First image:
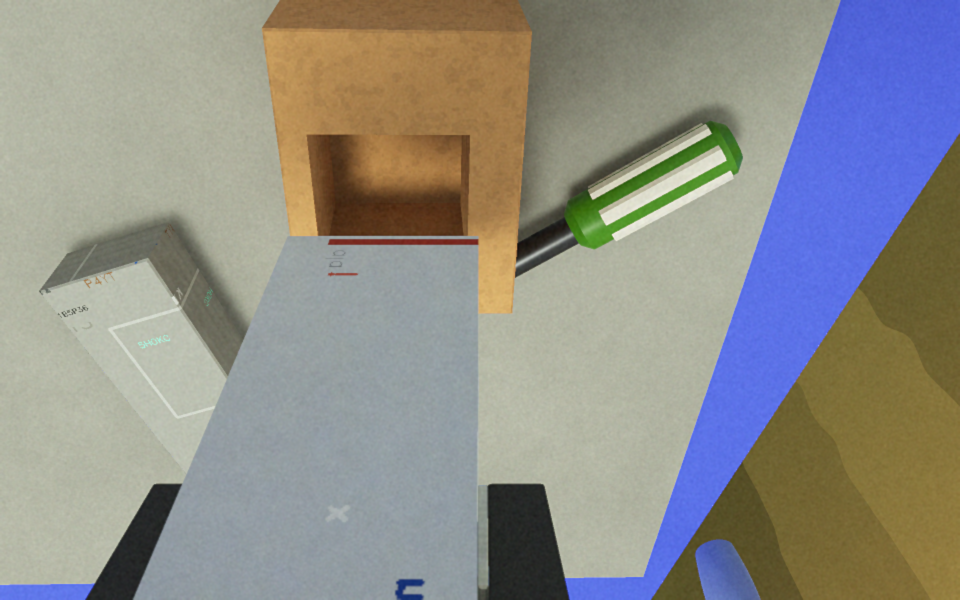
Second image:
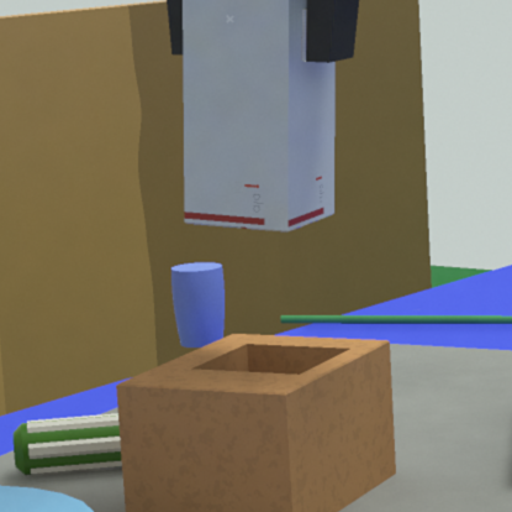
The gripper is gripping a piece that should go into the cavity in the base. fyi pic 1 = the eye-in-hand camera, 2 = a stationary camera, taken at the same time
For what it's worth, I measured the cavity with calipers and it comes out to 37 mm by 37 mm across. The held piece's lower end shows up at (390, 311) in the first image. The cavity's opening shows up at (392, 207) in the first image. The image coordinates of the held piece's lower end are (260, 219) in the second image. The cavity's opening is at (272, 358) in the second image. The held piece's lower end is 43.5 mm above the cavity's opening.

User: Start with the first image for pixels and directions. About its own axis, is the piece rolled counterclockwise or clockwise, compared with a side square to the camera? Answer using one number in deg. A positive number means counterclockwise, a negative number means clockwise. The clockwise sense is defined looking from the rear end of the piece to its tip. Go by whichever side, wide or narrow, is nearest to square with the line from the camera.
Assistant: 12

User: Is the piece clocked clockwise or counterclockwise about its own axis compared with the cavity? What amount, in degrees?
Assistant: counterclockwise, 2°

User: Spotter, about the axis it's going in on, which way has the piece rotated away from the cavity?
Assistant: Counterclockwise
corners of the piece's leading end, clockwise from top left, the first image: (291, 237), (475, 237), (476, 376), (315, 376)
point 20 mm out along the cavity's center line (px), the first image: (389, 250)
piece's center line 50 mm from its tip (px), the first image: (353, 525)
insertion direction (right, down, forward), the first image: [-0.07, -0.58, 0.81]
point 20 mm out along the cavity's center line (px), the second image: (268, 294)
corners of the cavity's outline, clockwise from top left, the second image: (190, 368), (246, 343), (351, 348), (299, 374)
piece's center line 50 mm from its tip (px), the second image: (260, 54)
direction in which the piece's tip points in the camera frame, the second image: [-0.01, 0.97, 0.23]
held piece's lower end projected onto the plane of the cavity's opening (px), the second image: (268, 358)
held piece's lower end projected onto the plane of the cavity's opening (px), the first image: (396, 205)
